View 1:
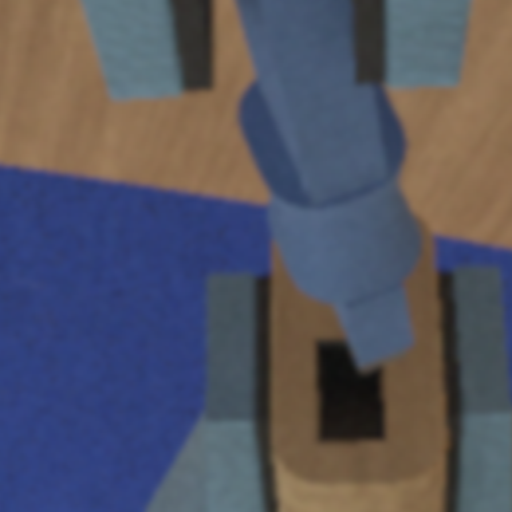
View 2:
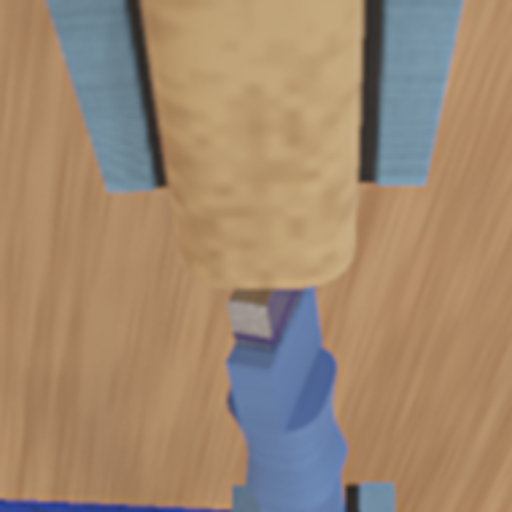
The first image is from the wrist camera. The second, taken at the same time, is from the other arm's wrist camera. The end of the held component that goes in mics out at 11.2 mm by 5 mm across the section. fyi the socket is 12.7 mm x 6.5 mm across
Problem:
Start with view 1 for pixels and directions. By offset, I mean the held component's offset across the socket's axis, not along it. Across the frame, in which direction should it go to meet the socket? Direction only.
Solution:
left
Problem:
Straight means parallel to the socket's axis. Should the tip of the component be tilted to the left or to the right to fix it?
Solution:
The tip should be tilted to the left.
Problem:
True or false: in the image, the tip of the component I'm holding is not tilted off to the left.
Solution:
True
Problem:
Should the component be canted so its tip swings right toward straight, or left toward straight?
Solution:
Left
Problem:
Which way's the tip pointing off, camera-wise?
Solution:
Away from the camera.
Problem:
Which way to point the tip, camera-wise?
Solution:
Toward the camera.
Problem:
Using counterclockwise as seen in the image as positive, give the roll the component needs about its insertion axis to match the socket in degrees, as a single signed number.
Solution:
-19
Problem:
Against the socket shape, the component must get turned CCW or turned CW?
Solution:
CW
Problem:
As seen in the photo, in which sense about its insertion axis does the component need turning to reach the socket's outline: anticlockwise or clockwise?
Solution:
clockwise
